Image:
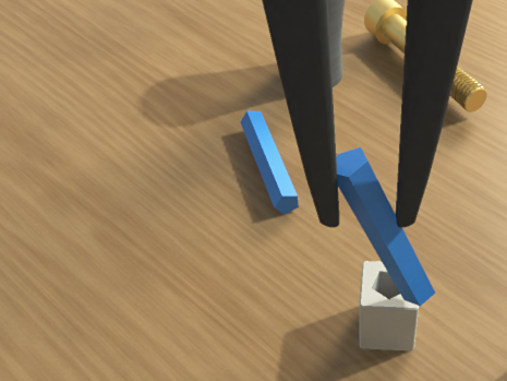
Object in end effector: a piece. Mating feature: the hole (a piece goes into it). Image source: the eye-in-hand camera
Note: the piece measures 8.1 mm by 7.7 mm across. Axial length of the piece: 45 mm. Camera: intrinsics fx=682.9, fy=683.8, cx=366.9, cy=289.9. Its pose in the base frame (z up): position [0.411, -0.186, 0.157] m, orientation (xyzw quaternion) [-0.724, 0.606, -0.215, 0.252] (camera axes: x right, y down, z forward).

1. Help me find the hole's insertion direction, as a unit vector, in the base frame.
[0.00, 0.00, -1.00]
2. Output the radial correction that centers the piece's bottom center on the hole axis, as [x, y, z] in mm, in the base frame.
[4.7, 8.0, 0.0]
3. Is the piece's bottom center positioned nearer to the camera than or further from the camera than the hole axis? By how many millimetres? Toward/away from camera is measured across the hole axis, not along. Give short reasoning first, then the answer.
Bottom at (419, 292), hole at (389, 283)
Gap along the axis ≈ 4.2 mm
Pushed straight in, it lands at (418, 302)
Its miss has a component of 16.5 px nearer to the camera
Scale that way ≈ 3.09 px/mm
Offset = 16.5 / 3.09 = 5.3 mm
Final answer: nearer, 5.3 mm
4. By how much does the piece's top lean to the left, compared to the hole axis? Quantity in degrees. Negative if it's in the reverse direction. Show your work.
Bottom at (419, 292)
30 mm back along its center line: (376, 212)
If it were straight, that would be at (428, 204)
The difference has a component of 52.0 px to the left
At about 4.7 px/mm, that's 52.0 / 4.7 = 11.1 mm
Its top leans asin(11.1 / 30) = 22° that way, so its bottom points to the right
Final answer: 22
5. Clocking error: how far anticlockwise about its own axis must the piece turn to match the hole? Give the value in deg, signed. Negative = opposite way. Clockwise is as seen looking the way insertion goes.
-3
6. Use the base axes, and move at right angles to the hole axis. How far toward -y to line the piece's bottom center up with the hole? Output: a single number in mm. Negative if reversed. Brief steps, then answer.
Move to the right ≈ -7.6 mm, along [0.08, -1.00, 0.00]
Move further from the camera ≈ 5.4 mm, along [1.00, 0.08, 0.00]
y: -7.6 × -1.0 + 5.4 × 0.08 = 8.0 mm
Final answer: -8.0
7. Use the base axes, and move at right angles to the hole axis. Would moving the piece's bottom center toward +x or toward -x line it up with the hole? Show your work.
Move to the right ≈ -7.6 mm, along [0.08, -1.00, 0.00]
Move further from the camera ≈ 5.4 mm, along [1.00, 0.08, 0.00]
x: -7.6 × 0.08 + 5.4 × 1.0 = 4.8 mm
Final answer: +x
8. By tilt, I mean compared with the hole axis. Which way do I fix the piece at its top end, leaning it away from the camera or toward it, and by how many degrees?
Away from the camera, 3°
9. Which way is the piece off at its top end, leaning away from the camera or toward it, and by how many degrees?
Toward the camera, 3°
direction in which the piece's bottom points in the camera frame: [0.37, 0.57, 0.73]
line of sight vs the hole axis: 39 degrees
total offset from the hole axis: 9.3 mm
